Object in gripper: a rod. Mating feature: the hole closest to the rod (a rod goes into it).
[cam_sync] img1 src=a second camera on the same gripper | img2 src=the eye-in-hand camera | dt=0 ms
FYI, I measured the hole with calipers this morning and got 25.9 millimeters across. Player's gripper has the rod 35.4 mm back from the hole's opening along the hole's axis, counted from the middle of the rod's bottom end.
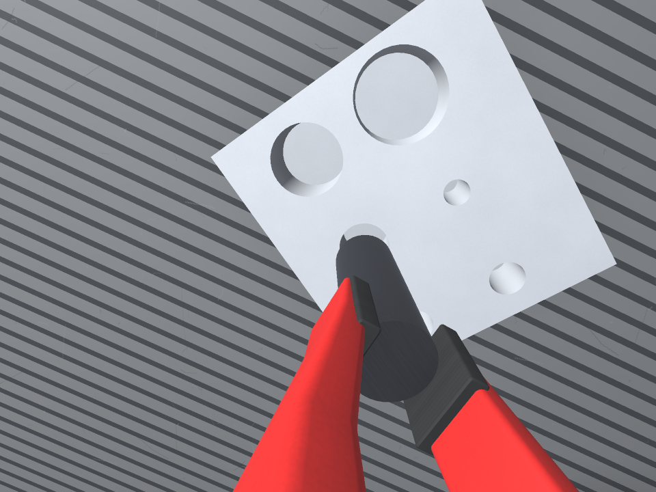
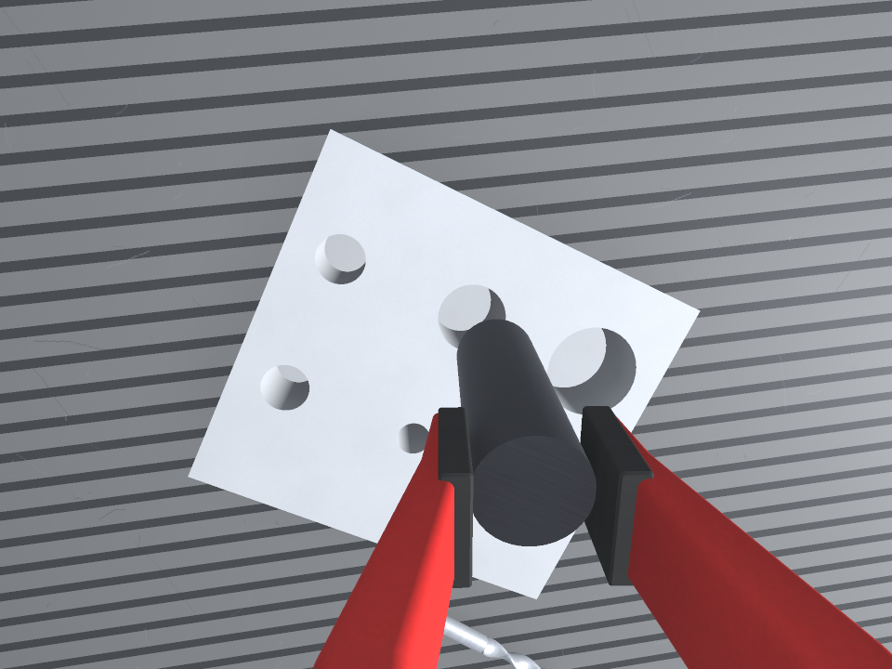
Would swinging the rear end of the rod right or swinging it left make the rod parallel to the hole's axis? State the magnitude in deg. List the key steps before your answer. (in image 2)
Tip at (495, 355)
50 mm back along its center line: (514, 427)
If it were straight, that would be at (532, 414)
The difference has a component of 17.3 px left
At about 4.11 px/mm, that's 17.3 / 4.11 = 4.2 mm
Its rear end leans asin(4.2 / 50) = 5° that way, so its tip points right
Final answer: right, 5°

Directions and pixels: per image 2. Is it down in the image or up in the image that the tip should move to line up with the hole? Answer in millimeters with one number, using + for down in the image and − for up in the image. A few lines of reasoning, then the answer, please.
Tip at (495, 355), hole at (472, 318)
Gap along the axis ≈ 35.4 mm
Pushed straight in, it lands at (478, 329)
Its miss has a component of 11.6 px down in the image
Scale that way ≈ 2.56 px/mm
Offset = 11.6 / 2.56 = 4.5 mm
Final answer: -4.5

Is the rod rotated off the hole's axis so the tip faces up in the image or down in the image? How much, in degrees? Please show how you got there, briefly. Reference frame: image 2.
Tip at (495, 355)
50 mm back along its center line: (514, 427)
If it were straight, that would be at (532, 414)
The difference has a component of 12.4 px down in the image
At about 3.9 px/mm, that's 12.4 / 3.9 = 3.2 mm
Its rear end leans asin(3.2 / 50) = 4° that way, so its tip points up in the image
Final answer: up, 4°

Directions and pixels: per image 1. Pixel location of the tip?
(364, 262)

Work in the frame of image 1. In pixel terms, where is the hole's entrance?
(364, 247)

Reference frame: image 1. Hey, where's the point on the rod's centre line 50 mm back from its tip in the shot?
(378, 314)

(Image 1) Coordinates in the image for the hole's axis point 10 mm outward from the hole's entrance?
(364, 253)

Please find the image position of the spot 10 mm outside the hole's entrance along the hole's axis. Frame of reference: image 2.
(476, 324)

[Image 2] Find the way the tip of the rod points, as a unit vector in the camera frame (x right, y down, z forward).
[-0.01, -0.31, 0.95]

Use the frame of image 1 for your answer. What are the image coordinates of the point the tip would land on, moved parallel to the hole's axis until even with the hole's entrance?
(364, 237)

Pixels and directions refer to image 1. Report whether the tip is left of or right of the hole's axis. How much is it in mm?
right, 0.1 mm
